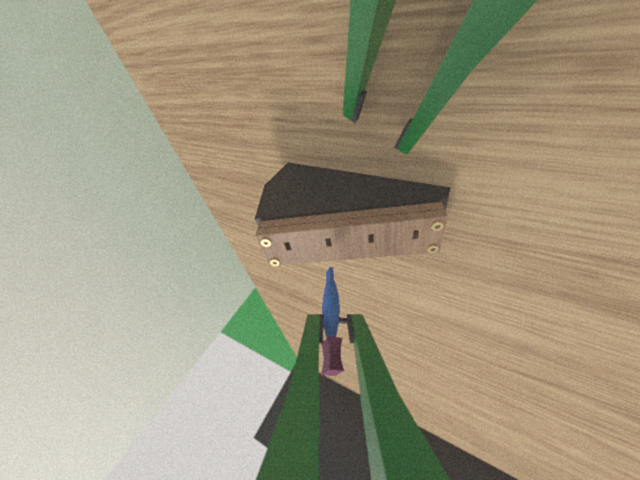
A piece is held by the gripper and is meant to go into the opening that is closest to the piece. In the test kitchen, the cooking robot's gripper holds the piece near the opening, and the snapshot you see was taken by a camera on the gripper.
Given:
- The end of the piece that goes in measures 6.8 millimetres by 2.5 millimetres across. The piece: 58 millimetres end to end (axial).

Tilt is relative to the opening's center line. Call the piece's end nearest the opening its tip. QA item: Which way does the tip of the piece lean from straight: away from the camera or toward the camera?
The tip leans 7° toward the camera.
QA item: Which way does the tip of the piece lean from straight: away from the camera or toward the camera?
The tip leans 7° toward the camera.
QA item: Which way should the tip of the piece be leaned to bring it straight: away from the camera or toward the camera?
The tip should be leaned 7° away from the camera.
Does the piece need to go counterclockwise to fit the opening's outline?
Yes
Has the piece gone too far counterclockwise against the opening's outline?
No
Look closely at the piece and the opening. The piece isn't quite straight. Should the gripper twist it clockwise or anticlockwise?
anticlockwise
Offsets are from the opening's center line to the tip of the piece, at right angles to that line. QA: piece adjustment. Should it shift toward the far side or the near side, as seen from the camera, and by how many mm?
Near side, 7.9 mm
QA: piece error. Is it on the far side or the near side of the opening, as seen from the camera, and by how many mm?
Far side, 7.9 mm
